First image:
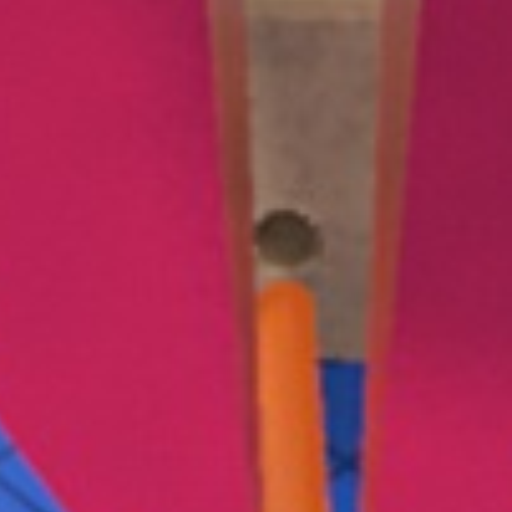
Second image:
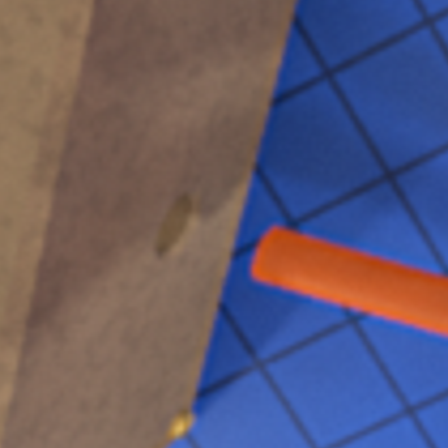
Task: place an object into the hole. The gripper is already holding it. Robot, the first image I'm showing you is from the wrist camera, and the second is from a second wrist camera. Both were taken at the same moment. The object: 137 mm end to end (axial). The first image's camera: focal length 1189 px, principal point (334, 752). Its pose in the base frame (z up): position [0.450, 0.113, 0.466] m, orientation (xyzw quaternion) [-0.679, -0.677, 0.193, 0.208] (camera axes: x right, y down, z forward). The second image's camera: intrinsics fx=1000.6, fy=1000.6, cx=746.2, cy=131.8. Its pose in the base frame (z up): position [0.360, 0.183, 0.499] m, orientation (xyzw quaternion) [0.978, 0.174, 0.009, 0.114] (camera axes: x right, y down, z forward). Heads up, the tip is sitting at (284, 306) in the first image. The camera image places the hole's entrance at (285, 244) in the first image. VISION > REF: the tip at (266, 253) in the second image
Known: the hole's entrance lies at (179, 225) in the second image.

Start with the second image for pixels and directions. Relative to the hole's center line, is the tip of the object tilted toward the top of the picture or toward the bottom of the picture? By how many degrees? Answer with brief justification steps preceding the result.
Tip at (266, 253)
20 mm back along its center line: (397, 291)
If it were straight, that would be at (395, 297)
The difference has a component of 6.1 px toward the top of the picture
At about 6.92 px/mm, that's 6.1 / 6.92 = 0.9 mm
Its tail end leans asin(0.9 / 20) = 3° that way, so its tip points toward the bottom of the picture
Final answer: 3 degrees down
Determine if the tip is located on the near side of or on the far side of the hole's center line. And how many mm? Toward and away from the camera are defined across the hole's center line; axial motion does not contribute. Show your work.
The second image: tip at (266, 253), hole at (179, 225)
The first image: tip at (284, 306), hole at (285, 244)
Let g be the gap along the axis, d the offset away from the second image's camera, and s the offset downward in the second image
s ≈ -0.4 mm
In the second image it looks 12.2 mm out along the axis: 0.92 g + 0.39 d = 12.2
In the first image it looks 8.0 mm out along the axis: 0.56 g + 0.75 d - 0.36 s = 8.0
Solving: g = 12.9 mm, d = 0.8 mm
Final answer: 0.8 mm to the far side
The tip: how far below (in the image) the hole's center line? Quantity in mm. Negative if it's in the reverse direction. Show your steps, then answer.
Tip at (266, 253), hole at (179, 225)
Gap along the axis ≈ 12.9 mm
Pushed straight in, it lands at (182, 224)
Its miss has a component of 2.8 px toward the top of the picture
Scale that way ≈ 7.07 px/mm
Offset = 2.8 / 7.07 = 0.4 mm
Final answer: -0.4
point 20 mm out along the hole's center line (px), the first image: (283, 334)
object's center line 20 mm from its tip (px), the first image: (289, 404)
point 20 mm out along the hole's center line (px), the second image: (309, 270)
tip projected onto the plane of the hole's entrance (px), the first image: (285, 249)
